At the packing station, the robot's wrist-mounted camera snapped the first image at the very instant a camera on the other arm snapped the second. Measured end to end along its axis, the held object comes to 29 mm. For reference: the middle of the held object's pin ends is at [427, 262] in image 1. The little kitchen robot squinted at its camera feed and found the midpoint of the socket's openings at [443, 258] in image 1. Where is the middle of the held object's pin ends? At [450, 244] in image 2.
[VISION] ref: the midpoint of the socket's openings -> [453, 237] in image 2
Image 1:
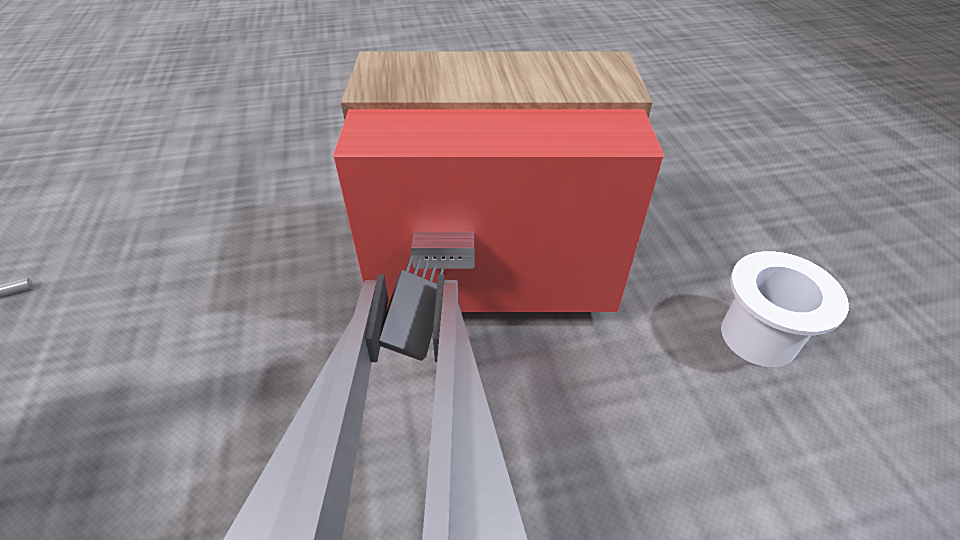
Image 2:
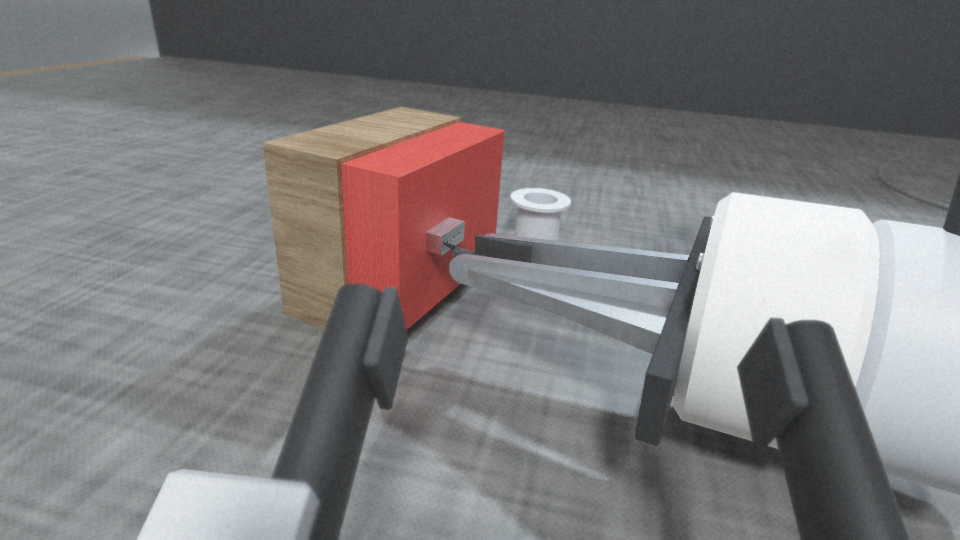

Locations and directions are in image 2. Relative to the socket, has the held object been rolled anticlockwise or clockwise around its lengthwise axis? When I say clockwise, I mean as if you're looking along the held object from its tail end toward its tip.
clockwise

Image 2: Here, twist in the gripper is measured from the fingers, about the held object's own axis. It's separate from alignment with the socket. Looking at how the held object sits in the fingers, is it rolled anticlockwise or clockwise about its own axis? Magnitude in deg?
clockwise, 25°

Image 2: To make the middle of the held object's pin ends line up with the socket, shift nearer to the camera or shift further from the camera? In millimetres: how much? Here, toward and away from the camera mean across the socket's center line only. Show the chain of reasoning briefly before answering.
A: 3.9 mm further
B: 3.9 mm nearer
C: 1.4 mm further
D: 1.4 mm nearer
Image 2: tip at [450, 244], socket at [453, 237]
Image 1: tip at [427, 262], socket at [443, 258]
Let g be the gap along the axis, d the offset away from image 2's camera, and s the offset downward in image 2
s ≈ 2.9 mm
In image 2 it looks -0.6 mm out along the axis: 0.9 g + 0.43 d = -0.6
In image 1 it looks -4.7 mm across the axis (right is positive): 0.93 d - 0.37 s = -4.7
Solving: g = 1.2 mm, d = -3.9 mm
So: A

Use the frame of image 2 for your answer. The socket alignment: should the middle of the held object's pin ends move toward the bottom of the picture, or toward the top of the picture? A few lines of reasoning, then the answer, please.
Tip at [450, 244], socket at [453, 237]
Gap along the axis ≈ 1.2 mm
Pushed straight in, it lands at [447, 243]
Its miss has a component of 7.3 px toward the bottom of the picture
Scale that way ≈ 2.48 px/mm
Offset = 7.3 / 2.48 = 2.9 mm
So: up

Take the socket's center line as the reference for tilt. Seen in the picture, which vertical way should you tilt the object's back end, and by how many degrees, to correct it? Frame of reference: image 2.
Up, 16°

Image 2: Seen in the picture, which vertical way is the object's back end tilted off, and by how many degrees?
Down, 16°

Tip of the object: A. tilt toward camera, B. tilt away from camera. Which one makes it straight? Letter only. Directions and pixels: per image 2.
A

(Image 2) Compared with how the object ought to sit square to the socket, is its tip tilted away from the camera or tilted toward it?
Away from the camera
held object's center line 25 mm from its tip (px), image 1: [405, 337]
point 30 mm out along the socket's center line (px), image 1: [437, 338]
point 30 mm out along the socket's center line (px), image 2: [521, 256]
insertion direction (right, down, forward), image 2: [-0.89, -0.26, 0.37]
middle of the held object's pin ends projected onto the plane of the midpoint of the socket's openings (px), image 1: [427, 260]
